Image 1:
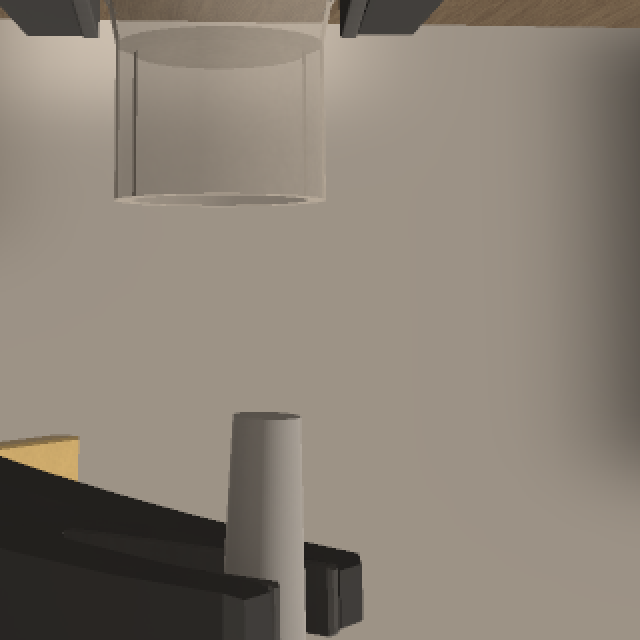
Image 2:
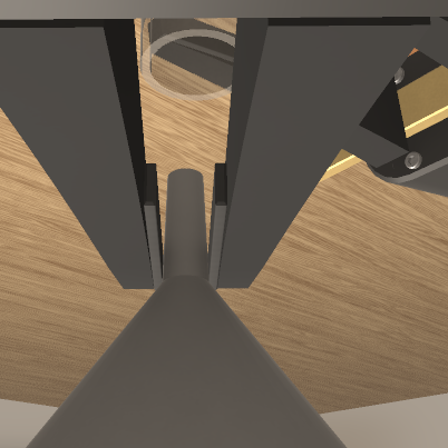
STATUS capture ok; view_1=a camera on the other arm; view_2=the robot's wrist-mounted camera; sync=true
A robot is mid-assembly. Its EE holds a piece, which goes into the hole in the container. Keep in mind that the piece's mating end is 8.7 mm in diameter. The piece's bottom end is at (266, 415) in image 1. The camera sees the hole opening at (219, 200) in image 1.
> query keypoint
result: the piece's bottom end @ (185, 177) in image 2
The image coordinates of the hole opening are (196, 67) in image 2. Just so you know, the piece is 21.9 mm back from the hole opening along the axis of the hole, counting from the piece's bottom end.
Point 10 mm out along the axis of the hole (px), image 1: (220, 296)
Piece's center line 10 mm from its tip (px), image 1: (265, 517)
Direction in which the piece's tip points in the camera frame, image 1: [0.03, -0.99, 0.15]
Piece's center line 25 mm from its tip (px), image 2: (185, 298)
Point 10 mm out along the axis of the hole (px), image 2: (196, 111)
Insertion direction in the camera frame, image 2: [0.00, -0.95, 0.30]
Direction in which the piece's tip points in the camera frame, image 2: [0.00, -0.94, 0.33]
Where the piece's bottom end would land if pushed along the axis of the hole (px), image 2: (185, 80)
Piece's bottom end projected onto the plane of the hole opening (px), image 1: (265, 199)
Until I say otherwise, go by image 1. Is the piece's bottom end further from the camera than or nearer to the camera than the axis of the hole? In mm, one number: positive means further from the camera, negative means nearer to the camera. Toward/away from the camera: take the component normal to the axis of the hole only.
-0.8
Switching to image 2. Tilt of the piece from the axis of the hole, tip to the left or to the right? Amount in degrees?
0°
